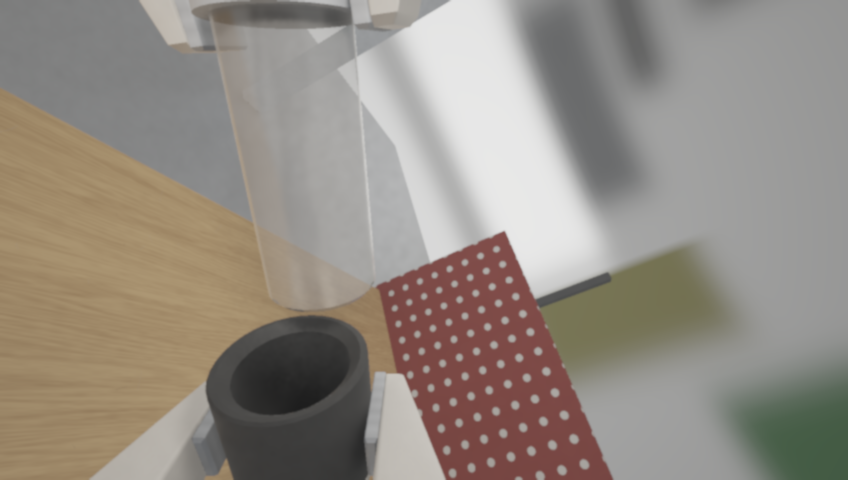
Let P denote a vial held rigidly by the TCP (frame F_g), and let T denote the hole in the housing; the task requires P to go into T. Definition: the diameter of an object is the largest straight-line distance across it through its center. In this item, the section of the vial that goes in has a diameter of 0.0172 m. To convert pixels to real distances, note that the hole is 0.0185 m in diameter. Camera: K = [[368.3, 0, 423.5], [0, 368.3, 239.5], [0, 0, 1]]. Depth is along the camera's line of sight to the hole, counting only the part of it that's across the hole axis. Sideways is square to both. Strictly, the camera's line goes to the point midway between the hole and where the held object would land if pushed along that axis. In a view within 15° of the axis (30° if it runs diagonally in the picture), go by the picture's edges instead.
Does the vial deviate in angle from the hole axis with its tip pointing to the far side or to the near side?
near side
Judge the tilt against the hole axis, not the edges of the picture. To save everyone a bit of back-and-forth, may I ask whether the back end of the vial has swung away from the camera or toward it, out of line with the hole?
Away
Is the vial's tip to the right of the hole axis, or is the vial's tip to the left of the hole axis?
right
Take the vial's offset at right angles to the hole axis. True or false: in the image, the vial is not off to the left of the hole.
True
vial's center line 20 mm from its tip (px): (306, 166)
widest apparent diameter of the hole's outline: 126 px
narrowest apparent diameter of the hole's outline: 75 px
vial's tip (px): (324, 286)
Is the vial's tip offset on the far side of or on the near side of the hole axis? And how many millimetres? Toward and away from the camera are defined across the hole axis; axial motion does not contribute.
4.6 mm to the far side
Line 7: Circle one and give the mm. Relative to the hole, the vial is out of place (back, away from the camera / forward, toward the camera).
Back, away from the camera, 4.6 mm
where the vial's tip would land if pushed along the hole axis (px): (330, 332)
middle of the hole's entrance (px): (291, 358)
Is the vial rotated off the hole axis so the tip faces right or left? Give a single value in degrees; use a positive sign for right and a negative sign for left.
0.7
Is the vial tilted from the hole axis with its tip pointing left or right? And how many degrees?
0.7° right
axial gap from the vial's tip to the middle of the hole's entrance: 9.6 mm
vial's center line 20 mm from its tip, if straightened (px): (309, 167)
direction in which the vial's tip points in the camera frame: [0.02, 0.92, 0.39]
